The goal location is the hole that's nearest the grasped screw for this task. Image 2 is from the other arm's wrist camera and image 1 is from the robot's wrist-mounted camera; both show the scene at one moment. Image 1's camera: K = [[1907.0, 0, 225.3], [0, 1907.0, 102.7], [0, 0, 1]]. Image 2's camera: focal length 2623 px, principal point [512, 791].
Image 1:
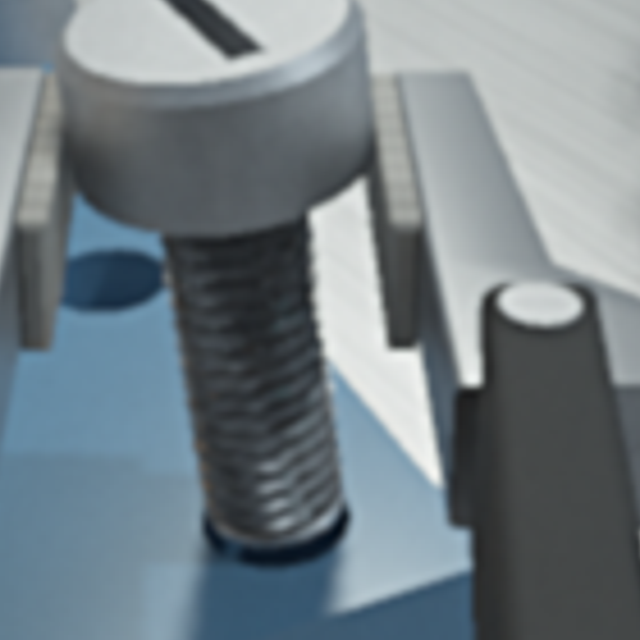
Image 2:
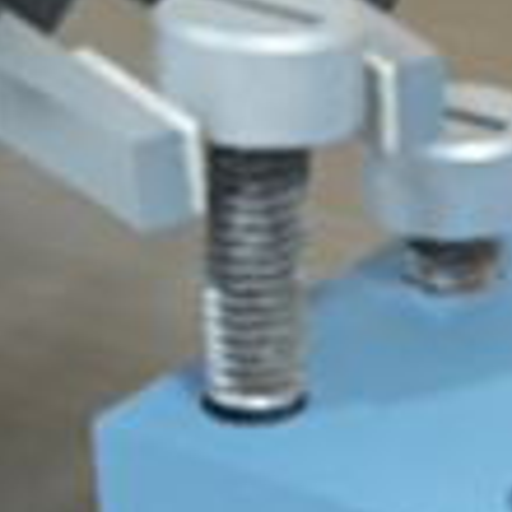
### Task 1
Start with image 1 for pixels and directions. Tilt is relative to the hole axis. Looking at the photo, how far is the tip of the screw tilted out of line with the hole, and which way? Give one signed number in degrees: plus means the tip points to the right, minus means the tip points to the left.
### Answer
4°

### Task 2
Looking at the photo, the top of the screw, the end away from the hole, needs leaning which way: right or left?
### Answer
right
